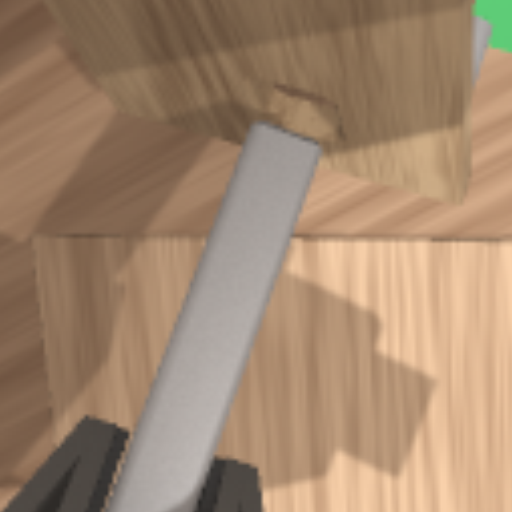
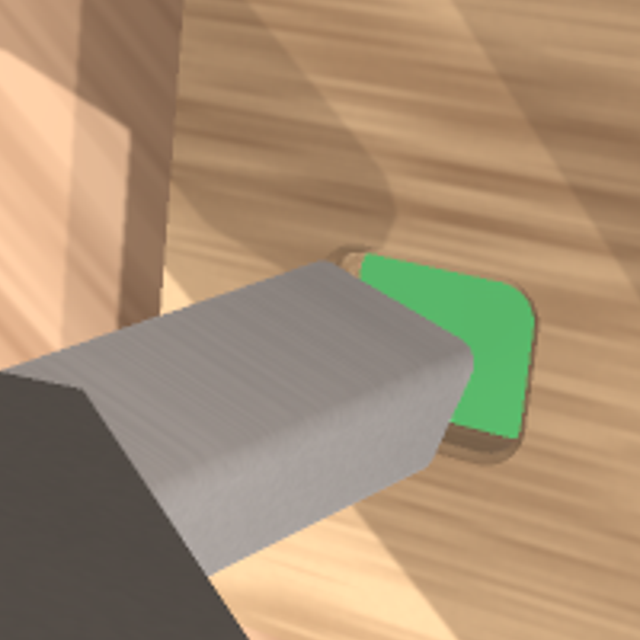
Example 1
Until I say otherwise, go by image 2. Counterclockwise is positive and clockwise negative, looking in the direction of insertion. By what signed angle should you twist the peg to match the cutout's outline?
+17°
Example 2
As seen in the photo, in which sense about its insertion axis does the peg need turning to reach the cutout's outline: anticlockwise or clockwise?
anticlockwise
